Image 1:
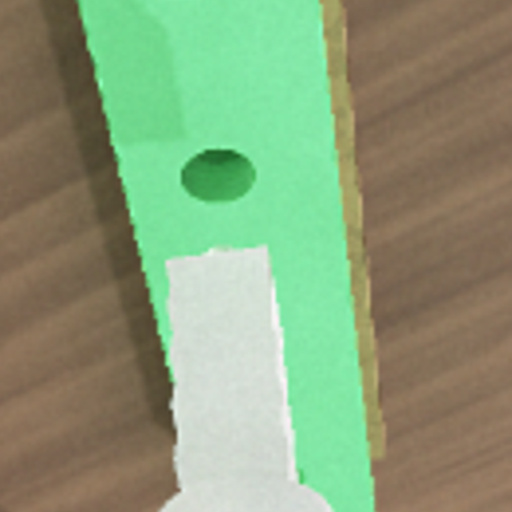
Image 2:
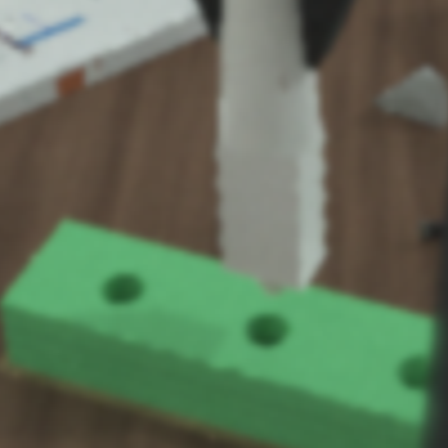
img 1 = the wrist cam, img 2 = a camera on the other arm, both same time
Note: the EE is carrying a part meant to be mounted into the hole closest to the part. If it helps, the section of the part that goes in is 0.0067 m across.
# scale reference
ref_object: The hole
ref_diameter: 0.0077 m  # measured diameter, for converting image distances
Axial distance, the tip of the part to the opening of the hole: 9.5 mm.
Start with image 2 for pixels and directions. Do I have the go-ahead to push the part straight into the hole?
Not yet. Shift the part 1.5 mm left and 0.9 mm farther from the camera. Then push it straight in.
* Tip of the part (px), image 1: [221, 256]
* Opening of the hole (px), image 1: [218, 176]
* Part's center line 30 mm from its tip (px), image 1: [242, 508]
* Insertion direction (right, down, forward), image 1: [0.01, -0.75, 0.66]
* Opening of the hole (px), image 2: [267, 329]
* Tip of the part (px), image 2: [274, 289]
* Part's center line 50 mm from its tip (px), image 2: [267, 31]
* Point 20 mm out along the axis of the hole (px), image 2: [262, 237]
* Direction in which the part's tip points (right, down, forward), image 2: [0.00, 0.88, 0.48]
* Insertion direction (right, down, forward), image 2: [0.01, 0.87, 0.50]
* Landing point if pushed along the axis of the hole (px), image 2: [276, 332]
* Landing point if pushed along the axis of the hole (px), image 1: [219, 189]
